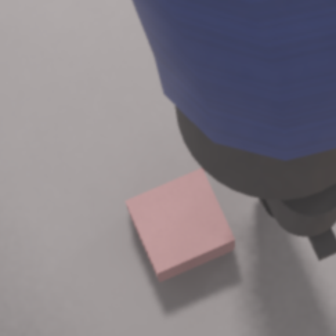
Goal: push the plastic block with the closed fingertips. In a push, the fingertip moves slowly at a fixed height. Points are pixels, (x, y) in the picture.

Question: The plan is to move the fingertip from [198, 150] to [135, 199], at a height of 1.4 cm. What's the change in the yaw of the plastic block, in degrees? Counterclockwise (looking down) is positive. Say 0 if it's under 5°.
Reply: 10

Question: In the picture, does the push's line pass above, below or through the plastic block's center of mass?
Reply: Above it

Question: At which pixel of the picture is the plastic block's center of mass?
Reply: [180, 225]

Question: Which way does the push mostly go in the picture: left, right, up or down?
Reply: left
